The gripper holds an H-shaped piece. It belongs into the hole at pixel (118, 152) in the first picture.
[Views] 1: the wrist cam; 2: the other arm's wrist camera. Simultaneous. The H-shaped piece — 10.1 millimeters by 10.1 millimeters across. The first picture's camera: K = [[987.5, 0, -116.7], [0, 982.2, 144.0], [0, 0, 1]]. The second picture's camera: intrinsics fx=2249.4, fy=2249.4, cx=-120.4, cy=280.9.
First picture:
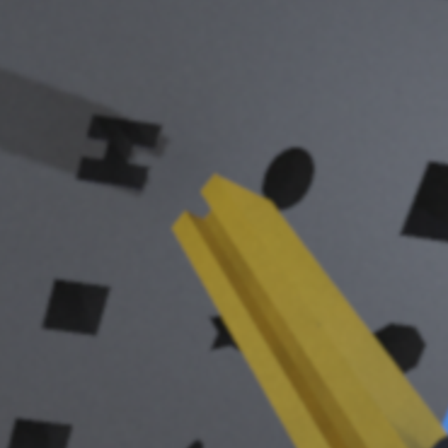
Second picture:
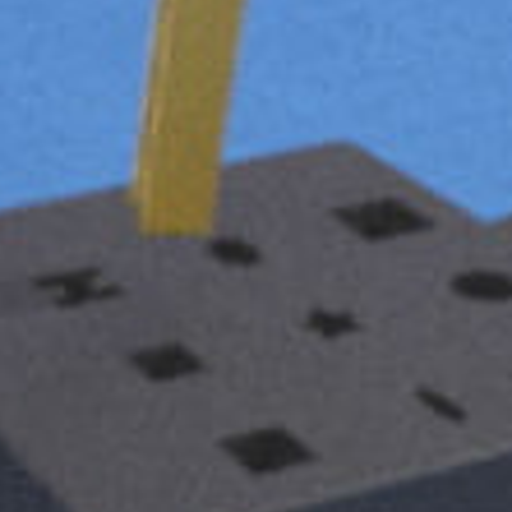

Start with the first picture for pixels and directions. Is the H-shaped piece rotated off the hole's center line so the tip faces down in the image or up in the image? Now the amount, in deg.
8° up

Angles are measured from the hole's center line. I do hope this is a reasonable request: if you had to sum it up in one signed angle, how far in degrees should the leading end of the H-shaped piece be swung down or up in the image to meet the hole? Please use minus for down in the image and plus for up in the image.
-8°

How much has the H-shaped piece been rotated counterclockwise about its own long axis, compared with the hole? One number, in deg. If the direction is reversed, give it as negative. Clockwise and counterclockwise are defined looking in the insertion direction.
-18

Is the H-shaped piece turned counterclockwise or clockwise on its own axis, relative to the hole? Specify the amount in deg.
18° clockwise

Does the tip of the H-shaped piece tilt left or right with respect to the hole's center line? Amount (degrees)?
1° left

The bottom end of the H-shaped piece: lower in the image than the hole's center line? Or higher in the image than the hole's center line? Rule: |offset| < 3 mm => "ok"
lower

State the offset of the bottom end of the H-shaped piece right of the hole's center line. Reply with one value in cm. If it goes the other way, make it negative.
1.25

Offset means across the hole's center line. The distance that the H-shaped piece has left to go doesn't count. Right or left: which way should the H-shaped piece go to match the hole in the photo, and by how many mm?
Left, 12.5 mm

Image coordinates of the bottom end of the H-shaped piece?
(219, 212)

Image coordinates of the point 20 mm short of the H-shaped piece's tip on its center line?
(276, 298)

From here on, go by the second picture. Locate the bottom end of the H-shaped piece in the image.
(168, 218)

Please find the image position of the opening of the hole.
(77, 286)

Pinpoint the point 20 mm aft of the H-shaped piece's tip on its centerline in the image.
(186, 98)

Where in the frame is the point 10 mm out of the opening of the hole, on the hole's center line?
(78, 225)

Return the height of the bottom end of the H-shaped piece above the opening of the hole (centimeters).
0.98

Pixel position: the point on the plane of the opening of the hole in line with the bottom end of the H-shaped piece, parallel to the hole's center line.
(167, 278)

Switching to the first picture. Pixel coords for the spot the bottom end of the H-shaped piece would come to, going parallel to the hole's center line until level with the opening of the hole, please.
(197, 186)

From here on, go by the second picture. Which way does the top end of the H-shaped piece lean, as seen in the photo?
Right

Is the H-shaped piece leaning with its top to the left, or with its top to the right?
Top to the right

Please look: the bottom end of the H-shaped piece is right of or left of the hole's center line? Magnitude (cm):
1.33 cm right

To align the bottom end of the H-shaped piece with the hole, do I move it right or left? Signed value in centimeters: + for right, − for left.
-1.33

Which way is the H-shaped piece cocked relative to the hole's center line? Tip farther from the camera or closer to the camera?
farther
